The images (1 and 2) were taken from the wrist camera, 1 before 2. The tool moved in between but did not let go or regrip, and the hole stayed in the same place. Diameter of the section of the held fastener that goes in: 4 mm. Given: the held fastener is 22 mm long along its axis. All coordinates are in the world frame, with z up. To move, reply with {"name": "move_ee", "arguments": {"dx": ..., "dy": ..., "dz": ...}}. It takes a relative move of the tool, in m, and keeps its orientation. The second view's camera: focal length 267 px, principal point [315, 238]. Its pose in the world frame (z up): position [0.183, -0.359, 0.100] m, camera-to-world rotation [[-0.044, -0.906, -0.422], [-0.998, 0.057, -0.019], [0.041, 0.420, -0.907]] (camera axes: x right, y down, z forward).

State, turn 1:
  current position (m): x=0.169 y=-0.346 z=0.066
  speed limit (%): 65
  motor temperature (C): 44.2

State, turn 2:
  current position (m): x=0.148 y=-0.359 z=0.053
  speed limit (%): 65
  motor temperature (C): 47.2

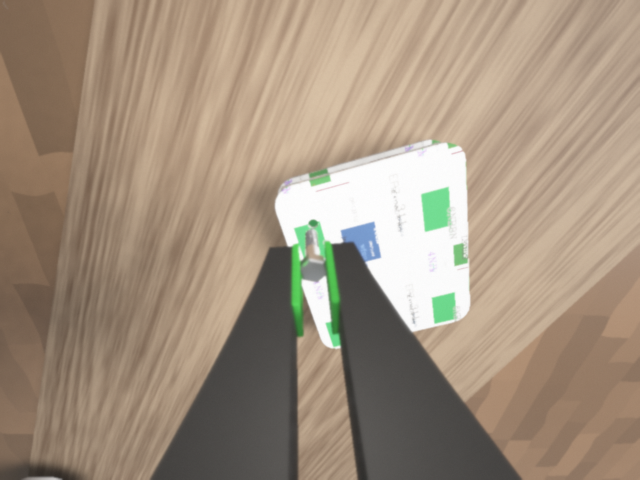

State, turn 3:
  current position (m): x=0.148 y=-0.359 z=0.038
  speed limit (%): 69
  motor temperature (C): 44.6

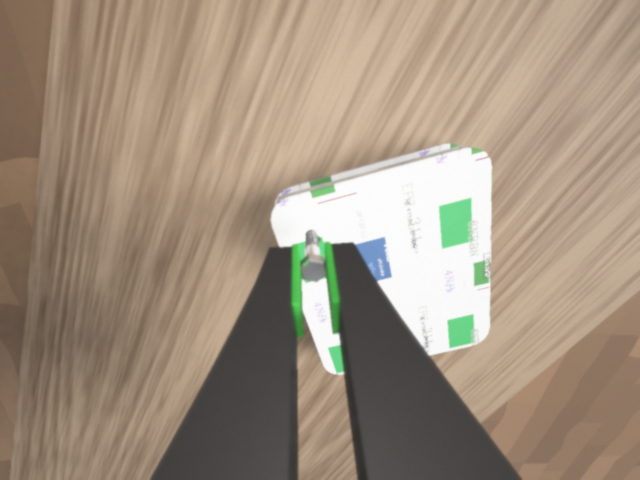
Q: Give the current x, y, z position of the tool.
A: x=0.148 y=-0.359 z=0.038

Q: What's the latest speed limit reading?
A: 69%

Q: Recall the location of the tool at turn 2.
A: x=0.148 y=-0.359 z=0.053
